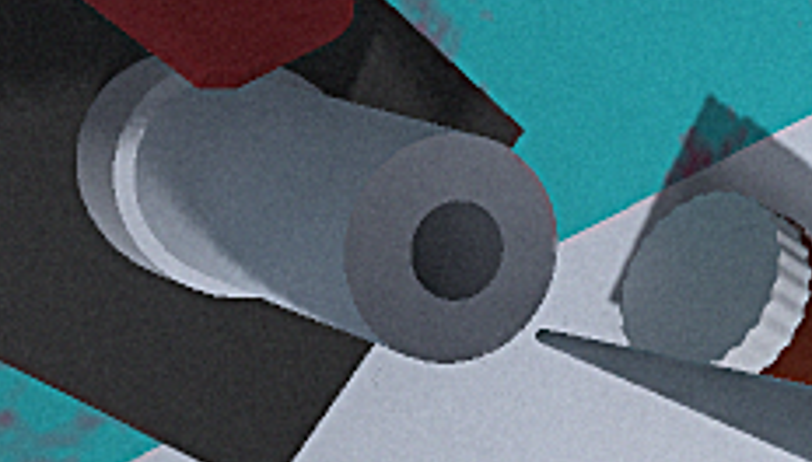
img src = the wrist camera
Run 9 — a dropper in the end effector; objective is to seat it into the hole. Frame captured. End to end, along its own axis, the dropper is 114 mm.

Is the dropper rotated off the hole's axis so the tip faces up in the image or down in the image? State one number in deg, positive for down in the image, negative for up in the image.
1
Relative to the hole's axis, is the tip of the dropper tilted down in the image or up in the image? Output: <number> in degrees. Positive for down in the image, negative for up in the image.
1
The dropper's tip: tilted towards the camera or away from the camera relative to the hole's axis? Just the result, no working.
Towards
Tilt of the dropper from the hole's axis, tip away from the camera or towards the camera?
Towards
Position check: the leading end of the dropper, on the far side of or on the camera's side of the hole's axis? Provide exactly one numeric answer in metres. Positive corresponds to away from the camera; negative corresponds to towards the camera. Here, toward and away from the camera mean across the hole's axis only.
0.002
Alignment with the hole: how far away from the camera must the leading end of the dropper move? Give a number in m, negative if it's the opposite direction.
-0.002
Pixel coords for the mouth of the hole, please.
[458, 250]
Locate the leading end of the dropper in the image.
[541, 335]
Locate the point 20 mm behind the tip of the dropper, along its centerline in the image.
[684, 381]
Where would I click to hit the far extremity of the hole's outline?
[500, 266]
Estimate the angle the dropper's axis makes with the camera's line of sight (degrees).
41
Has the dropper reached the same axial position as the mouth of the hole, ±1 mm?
No
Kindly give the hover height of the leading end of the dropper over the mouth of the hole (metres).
0.014
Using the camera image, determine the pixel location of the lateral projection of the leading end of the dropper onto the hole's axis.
[543, 279]
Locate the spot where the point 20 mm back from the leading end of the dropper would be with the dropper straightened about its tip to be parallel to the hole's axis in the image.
[676, 384]
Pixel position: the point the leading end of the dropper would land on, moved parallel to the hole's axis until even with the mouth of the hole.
[457, 304]
